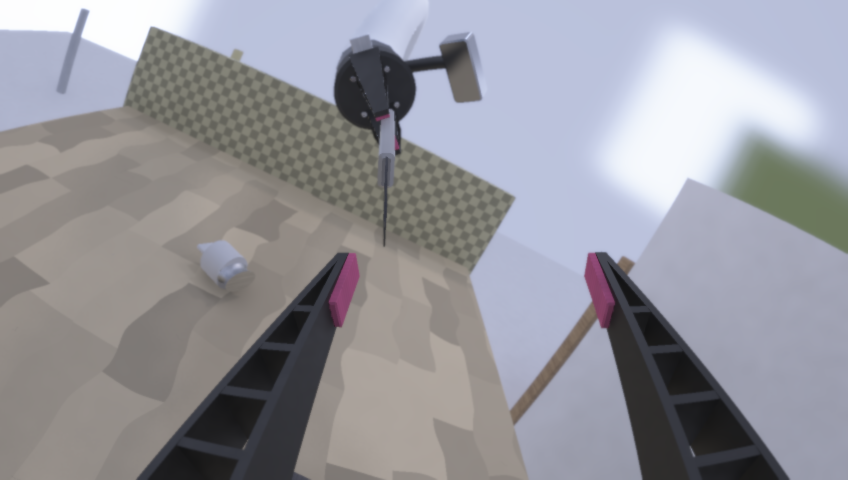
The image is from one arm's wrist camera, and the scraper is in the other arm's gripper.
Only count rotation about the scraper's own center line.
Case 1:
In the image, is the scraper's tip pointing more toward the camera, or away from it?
Toward
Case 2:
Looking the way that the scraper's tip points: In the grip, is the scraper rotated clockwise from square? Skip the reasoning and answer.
No
